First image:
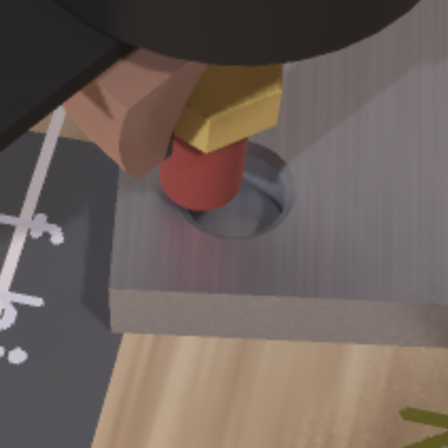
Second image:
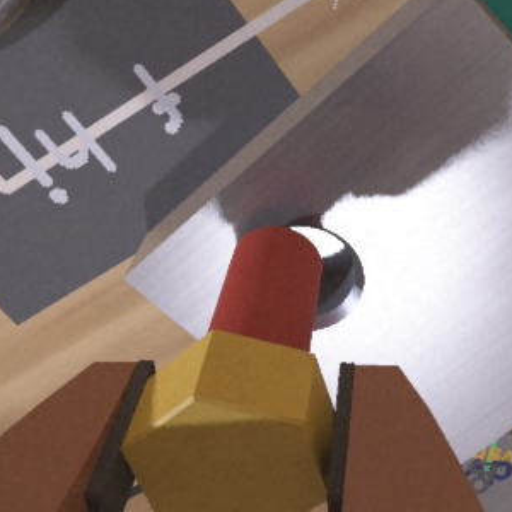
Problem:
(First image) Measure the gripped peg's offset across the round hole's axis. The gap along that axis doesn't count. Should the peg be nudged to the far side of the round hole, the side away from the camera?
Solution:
No
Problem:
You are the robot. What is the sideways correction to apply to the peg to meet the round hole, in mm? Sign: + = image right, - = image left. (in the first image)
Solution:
+6.6 mm
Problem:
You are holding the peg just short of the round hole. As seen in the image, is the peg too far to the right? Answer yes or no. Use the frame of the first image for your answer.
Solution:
No
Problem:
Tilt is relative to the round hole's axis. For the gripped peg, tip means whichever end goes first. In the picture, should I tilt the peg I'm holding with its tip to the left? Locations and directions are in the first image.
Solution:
No
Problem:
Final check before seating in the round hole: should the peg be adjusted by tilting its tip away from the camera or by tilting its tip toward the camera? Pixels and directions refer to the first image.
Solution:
It should be adjusted by tilting its tip 4.9° toward the camera.
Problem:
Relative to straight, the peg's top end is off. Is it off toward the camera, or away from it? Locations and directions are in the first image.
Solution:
toward
